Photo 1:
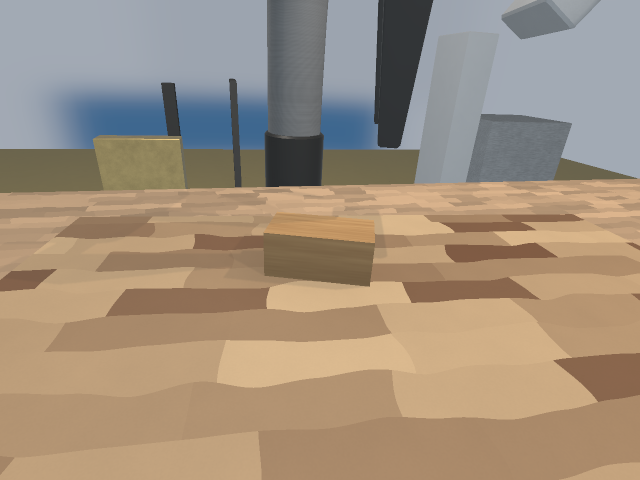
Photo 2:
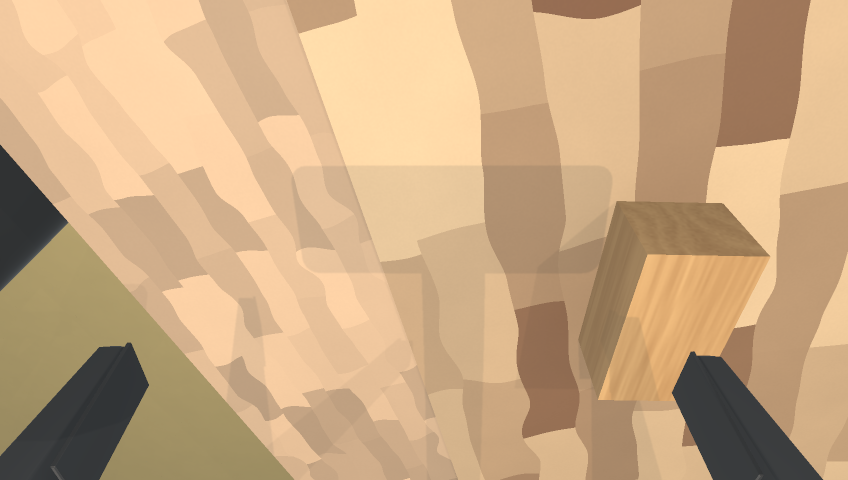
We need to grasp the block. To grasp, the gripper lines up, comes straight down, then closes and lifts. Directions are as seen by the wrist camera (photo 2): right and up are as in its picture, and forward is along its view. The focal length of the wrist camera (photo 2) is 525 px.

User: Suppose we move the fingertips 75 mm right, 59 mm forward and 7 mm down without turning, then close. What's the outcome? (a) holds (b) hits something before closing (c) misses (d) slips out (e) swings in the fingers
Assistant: a
